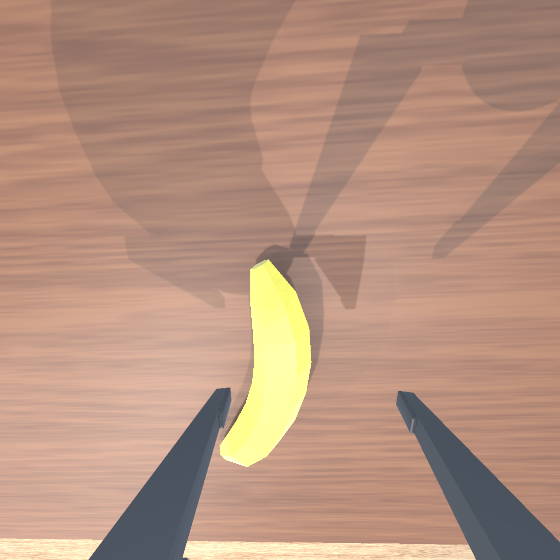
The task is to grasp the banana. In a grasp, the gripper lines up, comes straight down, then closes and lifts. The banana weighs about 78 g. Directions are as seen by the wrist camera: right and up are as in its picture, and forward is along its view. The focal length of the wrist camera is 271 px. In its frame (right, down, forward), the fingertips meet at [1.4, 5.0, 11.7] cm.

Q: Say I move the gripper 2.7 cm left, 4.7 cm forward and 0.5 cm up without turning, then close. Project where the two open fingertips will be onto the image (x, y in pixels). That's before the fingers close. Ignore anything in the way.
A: [201, 353] and [318, 355]

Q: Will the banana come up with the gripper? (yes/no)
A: yes

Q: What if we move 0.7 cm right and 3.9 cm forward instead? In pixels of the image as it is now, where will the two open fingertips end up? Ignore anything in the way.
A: [255, 365] and [380, 367]

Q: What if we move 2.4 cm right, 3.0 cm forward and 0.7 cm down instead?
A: [284, 383] and [416, 386]

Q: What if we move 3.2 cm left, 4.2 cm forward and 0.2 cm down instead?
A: [190, 366] and [310, 368]

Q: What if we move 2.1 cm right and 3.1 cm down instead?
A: [278, 465] and [444, 470]

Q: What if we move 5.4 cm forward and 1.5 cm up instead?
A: [246, 334] and [359, 336]
